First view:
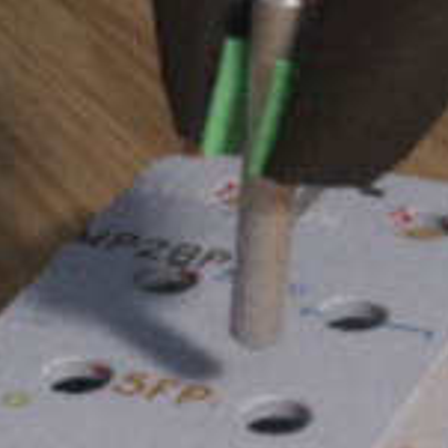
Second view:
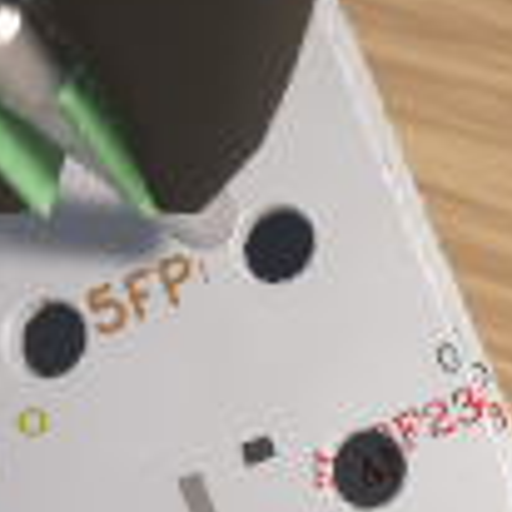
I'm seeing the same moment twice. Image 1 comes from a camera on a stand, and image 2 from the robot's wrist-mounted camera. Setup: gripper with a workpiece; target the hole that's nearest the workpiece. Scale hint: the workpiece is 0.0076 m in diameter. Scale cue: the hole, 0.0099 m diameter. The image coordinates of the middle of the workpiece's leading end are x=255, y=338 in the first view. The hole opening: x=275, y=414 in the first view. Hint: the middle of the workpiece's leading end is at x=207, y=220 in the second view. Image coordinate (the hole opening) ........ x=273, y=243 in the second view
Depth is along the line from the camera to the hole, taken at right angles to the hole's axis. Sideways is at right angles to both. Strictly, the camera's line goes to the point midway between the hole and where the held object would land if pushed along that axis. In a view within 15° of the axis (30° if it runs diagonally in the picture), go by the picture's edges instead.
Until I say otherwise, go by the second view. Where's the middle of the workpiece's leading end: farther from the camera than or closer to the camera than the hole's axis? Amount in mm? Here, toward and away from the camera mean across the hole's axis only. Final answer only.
farther, 3.5 mm
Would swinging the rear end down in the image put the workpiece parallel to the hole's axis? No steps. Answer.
yes
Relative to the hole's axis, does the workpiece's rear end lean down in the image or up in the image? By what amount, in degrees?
up, 5 degrees
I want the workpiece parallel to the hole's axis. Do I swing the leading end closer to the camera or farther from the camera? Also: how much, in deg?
closer, 2 degrees
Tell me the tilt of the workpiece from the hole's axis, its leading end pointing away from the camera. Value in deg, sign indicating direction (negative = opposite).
+2
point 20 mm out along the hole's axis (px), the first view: x=272, y=288
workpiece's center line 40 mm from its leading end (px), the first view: x=277, y=71
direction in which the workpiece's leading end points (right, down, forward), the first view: [-0.12, 0.78, 0.62]
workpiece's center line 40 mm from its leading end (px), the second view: x=39, y=72
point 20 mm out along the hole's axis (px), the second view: x=206, y=202
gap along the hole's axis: 10.6 mm
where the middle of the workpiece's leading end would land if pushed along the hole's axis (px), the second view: x=242, y=241
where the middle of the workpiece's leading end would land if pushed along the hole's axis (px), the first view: x=257, y=404
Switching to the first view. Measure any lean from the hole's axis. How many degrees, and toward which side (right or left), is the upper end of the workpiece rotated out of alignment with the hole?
6° to the right
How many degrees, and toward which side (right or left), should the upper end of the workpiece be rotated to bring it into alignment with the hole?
6° to the left
